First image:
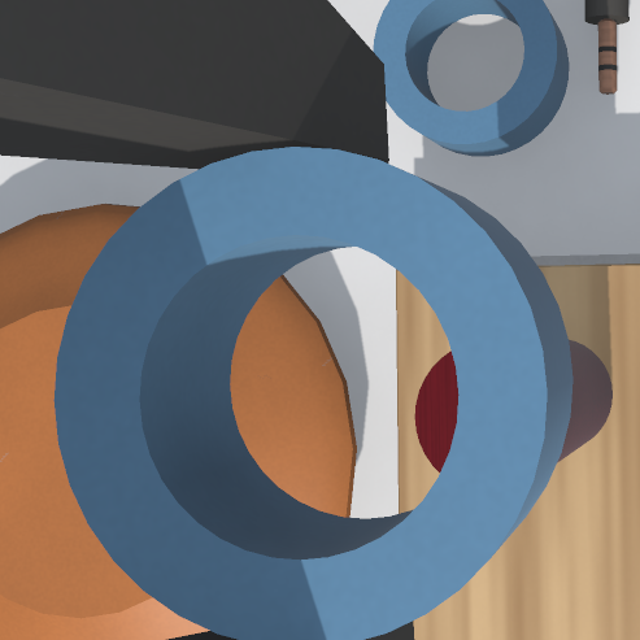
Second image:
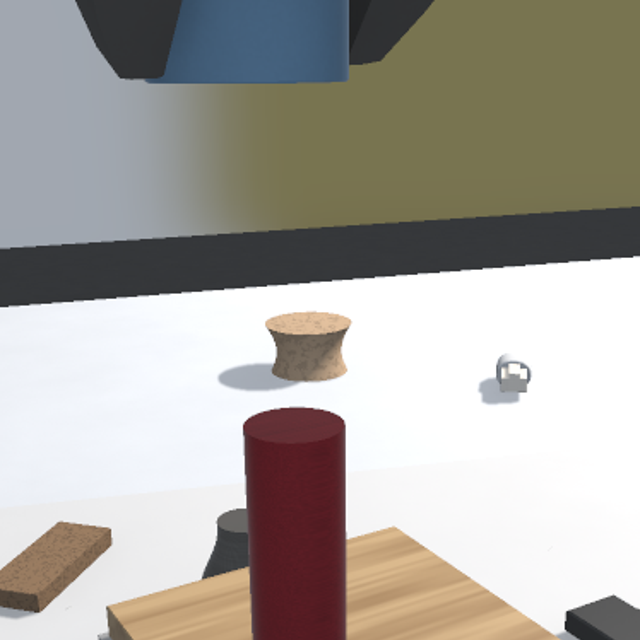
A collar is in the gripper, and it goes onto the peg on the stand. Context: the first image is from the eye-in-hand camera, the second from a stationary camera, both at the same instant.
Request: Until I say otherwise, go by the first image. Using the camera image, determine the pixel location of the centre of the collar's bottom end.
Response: (363, 382)
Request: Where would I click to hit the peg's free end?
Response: (490, 416)
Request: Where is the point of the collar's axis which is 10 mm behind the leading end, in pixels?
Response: (329, 390)
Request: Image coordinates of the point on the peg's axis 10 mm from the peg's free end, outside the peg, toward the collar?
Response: (474, 421)
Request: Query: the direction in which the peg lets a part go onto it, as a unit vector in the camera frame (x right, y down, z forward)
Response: [0.09, 0.03, 1.00]
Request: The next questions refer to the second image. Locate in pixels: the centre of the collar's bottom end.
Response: (247, 81)
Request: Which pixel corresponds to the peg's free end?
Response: (294, 424)
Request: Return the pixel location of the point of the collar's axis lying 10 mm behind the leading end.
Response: (245, 18)
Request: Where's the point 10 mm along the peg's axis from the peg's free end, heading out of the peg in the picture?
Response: (292, 374)
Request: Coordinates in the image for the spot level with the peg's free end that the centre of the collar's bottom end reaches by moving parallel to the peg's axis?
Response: (260, 428)
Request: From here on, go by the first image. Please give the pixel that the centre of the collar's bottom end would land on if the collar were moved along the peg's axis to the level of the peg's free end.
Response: (500, 364)
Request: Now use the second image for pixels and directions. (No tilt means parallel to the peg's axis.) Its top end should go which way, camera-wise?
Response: Toward the camera.
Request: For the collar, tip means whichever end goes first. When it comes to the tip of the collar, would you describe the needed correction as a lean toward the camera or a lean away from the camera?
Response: Away
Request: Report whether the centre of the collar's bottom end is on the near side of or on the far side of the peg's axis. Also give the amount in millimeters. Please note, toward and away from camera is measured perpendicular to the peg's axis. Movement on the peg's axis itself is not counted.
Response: 2 mm to the near side
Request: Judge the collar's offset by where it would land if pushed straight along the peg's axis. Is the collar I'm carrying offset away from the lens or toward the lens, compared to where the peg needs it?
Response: It's offset toward the lens.
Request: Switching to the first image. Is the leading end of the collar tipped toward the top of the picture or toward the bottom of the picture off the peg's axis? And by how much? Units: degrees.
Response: 1 deg up
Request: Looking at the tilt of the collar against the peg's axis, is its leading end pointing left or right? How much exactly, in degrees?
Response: 1 deg left
